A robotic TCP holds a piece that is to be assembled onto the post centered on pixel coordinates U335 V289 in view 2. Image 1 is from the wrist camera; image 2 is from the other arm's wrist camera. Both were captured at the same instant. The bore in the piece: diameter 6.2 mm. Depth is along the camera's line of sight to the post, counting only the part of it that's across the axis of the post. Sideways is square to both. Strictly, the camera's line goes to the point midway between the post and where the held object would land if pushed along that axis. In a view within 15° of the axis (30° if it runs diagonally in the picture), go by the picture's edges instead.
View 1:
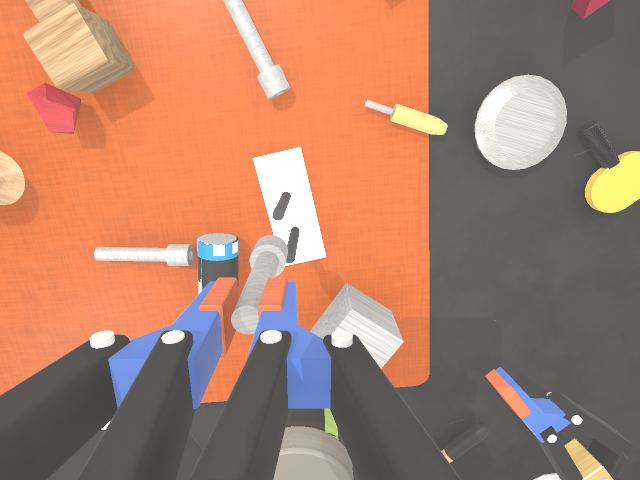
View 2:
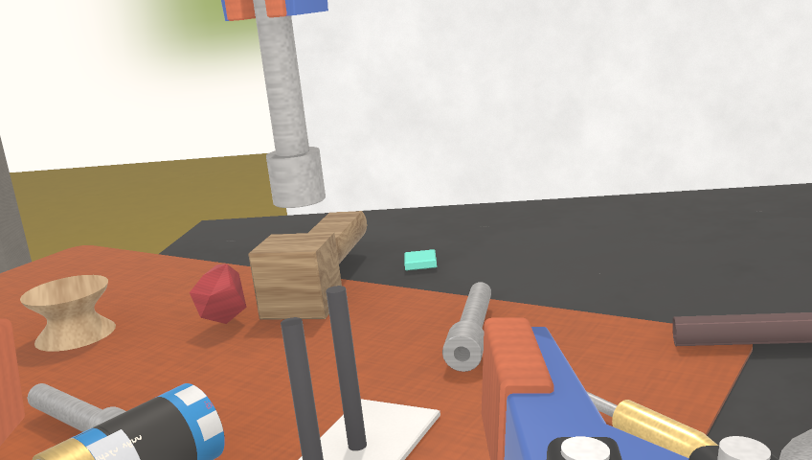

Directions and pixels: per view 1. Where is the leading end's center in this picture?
(271, 250)
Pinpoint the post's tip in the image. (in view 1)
(278, 215)
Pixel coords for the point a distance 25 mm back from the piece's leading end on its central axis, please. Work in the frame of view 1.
(264, 271)
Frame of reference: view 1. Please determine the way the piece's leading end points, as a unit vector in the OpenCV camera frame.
[-0.01, -0.30, 0.95]
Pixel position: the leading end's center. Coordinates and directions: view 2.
(299, 200)
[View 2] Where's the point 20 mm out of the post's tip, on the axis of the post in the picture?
(326, 225)
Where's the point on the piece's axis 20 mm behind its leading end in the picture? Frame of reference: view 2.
(289, 130)
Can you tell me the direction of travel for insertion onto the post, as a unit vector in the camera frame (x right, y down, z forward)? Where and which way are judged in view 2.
[0.11, 0.95, 0.29]
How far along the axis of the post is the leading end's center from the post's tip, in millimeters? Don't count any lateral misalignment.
29.8 mm
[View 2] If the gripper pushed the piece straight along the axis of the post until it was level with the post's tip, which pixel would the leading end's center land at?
(314, 300)
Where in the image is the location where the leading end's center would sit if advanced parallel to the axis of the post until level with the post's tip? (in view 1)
(278, 232)
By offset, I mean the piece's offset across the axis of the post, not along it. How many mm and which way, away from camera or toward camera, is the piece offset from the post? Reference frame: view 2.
6.1 mm toward the camera.
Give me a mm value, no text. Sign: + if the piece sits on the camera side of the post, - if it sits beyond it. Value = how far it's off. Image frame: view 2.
6.1
